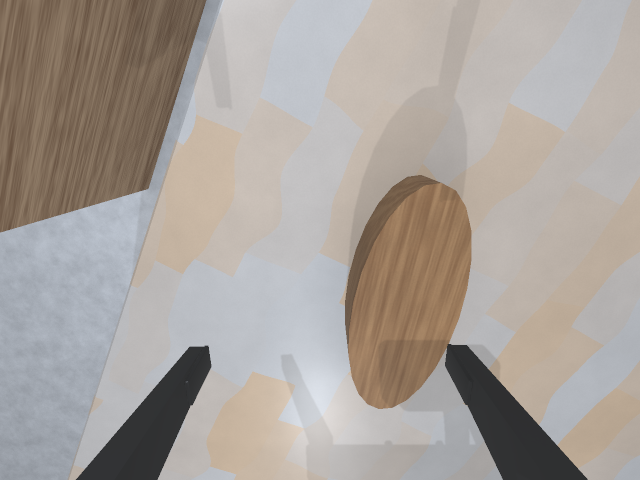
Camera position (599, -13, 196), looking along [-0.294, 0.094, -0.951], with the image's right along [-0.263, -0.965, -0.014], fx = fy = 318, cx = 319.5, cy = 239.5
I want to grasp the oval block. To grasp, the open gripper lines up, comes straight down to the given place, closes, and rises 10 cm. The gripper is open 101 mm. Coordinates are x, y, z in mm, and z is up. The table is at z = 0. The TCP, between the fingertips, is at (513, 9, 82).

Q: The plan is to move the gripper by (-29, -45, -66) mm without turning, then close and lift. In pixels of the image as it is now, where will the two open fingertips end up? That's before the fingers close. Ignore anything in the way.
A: (326, 309) and (485, 308)

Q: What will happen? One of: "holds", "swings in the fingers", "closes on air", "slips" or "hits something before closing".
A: holds
